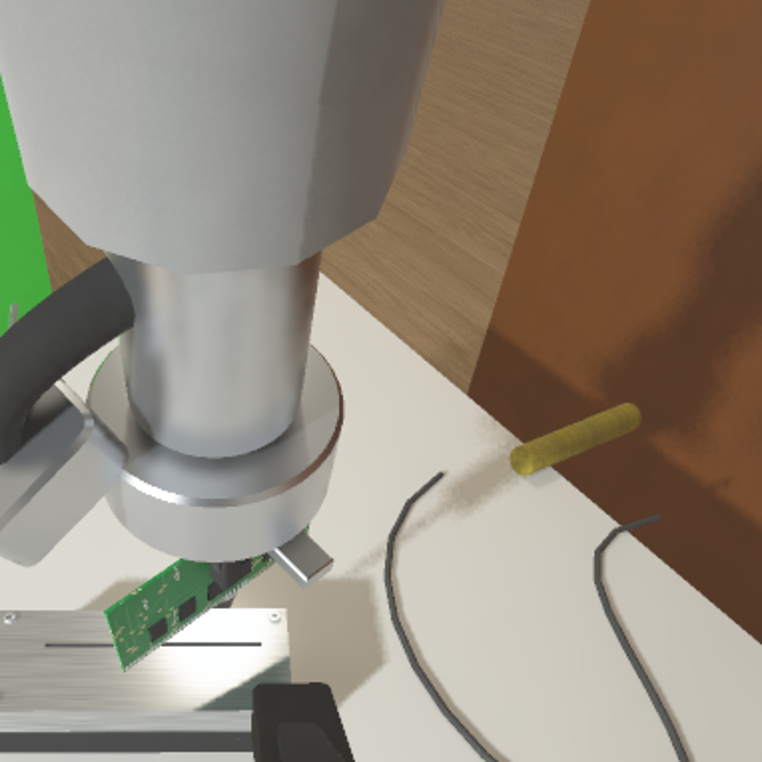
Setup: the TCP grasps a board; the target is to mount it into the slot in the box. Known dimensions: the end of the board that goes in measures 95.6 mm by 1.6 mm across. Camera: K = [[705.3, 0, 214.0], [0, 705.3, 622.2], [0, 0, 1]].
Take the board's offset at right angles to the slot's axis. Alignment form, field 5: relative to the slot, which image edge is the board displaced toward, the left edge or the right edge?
Right edge
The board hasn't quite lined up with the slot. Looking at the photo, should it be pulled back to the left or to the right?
It should be pulled back to the left.
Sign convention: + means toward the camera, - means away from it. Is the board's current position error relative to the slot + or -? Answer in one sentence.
The error is +.
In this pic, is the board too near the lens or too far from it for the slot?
Too near
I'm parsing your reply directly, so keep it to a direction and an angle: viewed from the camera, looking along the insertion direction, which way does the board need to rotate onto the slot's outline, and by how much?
clockwise 39.1°
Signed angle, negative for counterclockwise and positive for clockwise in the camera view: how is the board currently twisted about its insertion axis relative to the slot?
-39.1°
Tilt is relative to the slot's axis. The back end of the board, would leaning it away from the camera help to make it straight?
Yes
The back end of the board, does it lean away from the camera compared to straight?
No
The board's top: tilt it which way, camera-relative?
Away from the camera.
